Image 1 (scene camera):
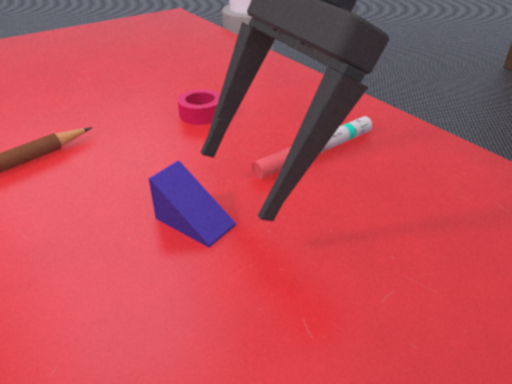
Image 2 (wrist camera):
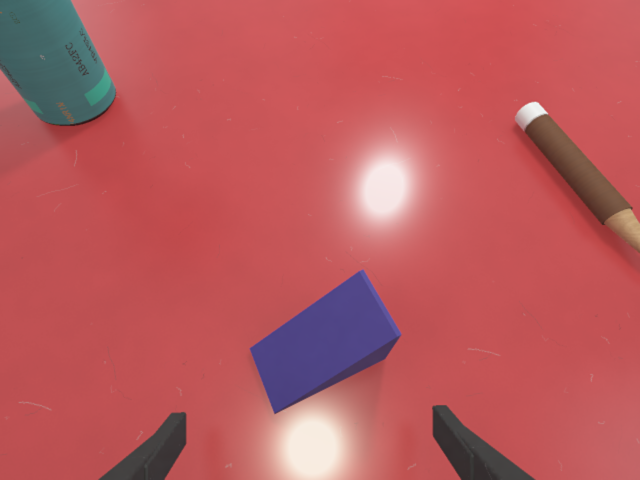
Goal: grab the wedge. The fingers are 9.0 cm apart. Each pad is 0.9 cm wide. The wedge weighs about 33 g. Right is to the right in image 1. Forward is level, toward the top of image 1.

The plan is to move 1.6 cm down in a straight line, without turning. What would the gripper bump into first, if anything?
Nothing
